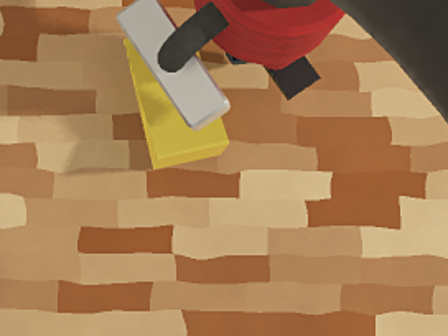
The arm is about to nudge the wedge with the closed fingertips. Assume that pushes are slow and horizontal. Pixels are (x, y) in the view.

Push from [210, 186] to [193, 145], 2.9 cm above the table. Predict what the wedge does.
It slides along with almost no turn.
